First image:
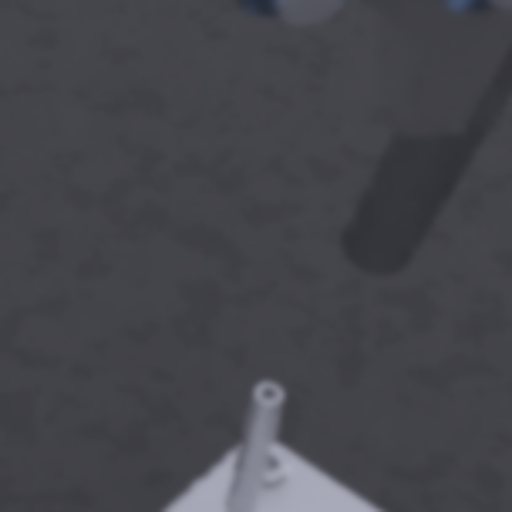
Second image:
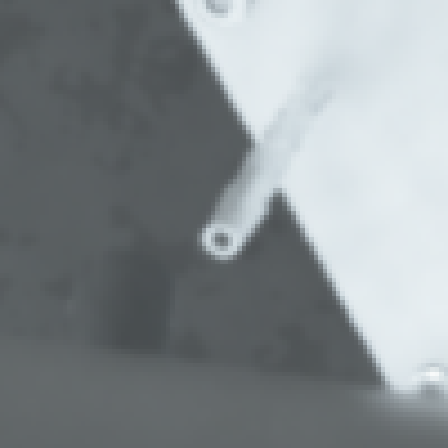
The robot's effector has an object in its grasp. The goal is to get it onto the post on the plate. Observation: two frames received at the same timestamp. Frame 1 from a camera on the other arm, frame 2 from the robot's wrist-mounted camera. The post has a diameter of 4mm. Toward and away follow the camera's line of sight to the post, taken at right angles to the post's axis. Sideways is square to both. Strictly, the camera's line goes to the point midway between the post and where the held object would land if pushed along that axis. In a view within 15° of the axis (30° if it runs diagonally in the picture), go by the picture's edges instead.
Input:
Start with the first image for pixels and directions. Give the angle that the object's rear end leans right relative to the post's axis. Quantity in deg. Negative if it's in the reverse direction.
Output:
7
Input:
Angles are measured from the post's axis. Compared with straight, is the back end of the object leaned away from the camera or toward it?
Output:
Toward the camera
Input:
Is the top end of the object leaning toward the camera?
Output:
Yes
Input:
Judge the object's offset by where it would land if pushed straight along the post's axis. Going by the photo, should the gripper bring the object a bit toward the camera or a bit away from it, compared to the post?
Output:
A bit toward the camera, 5.5 mm.
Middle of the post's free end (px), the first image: (269, 393)
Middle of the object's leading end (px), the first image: (376, 245)
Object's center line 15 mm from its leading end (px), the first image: (421, 166)
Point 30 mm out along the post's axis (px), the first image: (318, 198)
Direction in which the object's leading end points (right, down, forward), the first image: [-0.04, 0.41, 0.91]
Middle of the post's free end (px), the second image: (221, 241)
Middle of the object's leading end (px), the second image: (125, 289)
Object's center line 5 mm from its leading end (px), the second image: (117, 331)
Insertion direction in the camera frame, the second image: [0.26, -0.50, 0.83]
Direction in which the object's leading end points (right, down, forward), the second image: [0.00, -0.55, 0.83]
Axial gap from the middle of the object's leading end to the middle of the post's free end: 20.7 mm
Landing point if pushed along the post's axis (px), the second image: (215, 152)
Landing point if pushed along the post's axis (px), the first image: (338, 374)
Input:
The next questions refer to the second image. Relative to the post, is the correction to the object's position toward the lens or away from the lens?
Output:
Away from the lens
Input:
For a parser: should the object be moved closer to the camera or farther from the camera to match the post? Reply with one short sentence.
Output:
It should be moved farther from the camera.
